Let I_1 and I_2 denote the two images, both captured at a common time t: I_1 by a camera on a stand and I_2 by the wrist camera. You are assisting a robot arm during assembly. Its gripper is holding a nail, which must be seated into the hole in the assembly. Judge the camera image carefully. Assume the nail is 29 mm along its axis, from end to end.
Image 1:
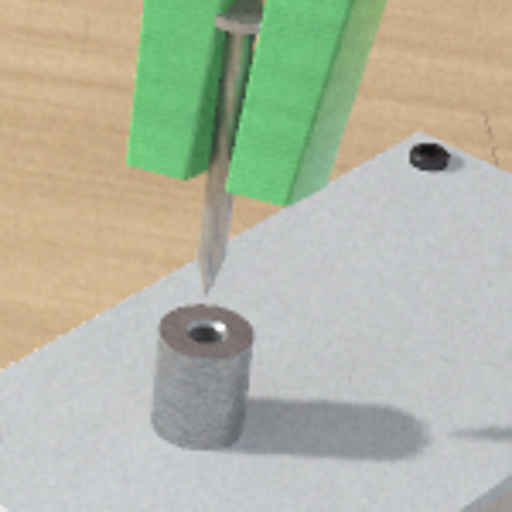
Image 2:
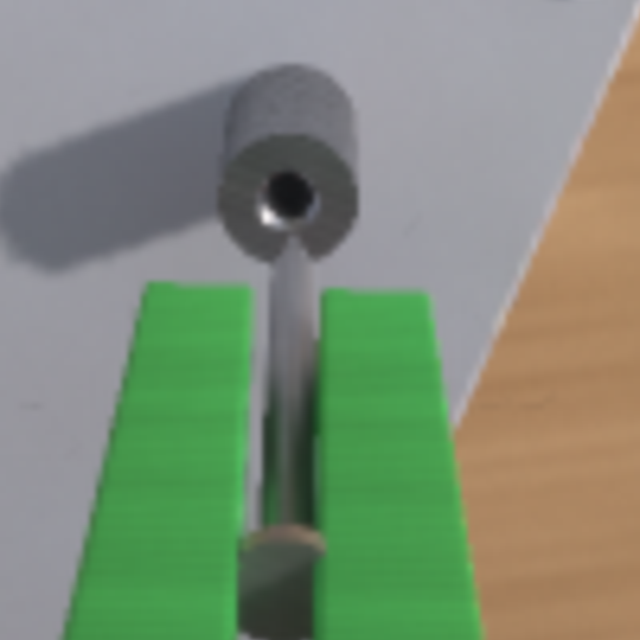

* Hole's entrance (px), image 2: (288, 200)
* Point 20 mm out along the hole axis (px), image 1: (224, 153)
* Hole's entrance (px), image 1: (206, 331)
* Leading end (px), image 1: (206, 293)
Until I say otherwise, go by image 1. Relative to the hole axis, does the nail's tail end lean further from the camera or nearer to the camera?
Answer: Further
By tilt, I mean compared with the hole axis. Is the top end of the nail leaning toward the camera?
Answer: No
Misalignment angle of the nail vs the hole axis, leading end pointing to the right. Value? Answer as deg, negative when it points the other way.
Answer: -2
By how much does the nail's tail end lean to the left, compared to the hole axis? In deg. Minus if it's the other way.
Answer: -2
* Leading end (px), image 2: (294, 235)
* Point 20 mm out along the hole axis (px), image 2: (281, 374)
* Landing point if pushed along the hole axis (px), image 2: (295, 204)
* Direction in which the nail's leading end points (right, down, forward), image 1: [-0.05, 0.89, 0.45]
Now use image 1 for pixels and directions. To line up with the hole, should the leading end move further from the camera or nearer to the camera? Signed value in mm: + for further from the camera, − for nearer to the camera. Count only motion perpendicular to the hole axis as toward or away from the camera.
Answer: -0.4
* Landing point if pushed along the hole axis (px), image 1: (202, 328)
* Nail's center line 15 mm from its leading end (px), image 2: (290, 395)
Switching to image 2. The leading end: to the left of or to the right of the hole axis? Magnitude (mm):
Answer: Right, 0.5 mm
